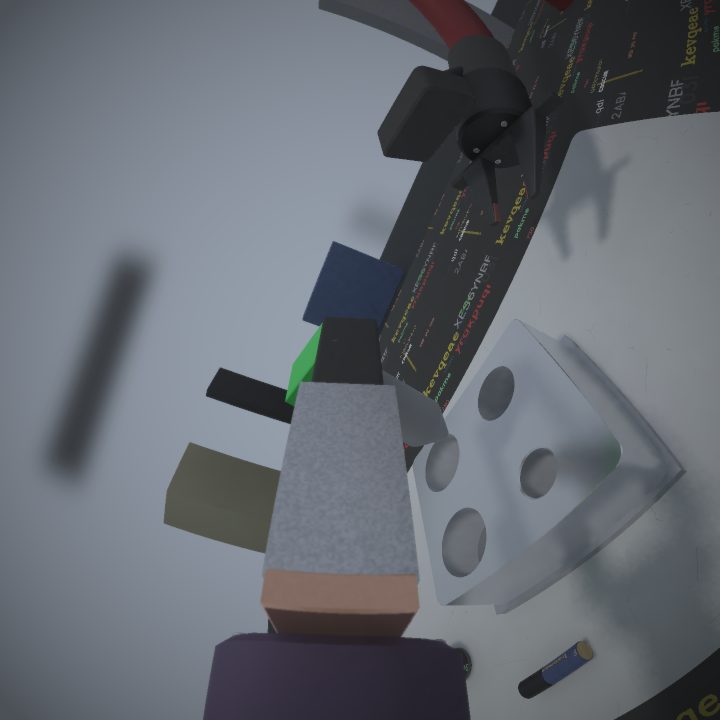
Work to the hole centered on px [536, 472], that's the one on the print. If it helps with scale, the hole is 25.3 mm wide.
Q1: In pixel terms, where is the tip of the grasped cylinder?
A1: x=444, y=434

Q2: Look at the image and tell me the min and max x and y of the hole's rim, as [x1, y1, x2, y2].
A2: [519, 447, 555, 497]

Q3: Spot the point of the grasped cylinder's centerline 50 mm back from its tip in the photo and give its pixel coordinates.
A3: x=365, y=392

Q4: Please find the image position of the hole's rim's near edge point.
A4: x=554, y=477

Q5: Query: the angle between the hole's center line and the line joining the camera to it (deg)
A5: 43.7°

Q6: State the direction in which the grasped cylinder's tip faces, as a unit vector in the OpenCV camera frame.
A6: [0.81, 0.48, 0.33]

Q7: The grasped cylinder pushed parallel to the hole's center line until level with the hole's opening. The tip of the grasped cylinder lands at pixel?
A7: x=501, y=450

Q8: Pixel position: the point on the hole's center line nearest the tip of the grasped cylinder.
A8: x=475, y=457

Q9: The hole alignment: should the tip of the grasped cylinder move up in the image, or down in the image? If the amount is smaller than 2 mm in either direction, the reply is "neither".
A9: Down

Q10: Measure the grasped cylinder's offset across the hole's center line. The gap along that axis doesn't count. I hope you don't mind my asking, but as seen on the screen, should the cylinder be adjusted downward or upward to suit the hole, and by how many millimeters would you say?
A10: Downward, 7 mm

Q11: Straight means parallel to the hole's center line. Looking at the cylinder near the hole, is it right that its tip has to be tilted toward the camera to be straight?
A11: Yes

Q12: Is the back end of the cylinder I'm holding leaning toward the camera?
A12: Yes.

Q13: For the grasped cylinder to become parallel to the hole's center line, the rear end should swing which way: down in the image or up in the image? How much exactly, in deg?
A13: Down, 9.2°

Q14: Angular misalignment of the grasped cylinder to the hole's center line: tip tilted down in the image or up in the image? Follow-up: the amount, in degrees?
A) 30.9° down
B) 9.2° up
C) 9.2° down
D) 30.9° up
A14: C

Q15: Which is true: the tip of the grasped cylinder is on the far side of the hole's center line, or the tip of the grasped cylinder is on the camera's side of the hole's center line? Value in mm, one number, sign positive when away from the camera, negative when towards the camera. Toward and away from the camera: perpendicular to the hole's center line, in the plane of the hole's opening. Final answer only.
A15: 32

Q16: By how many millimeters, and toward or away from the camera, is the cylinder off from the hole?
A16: 32 mm away from the camera.
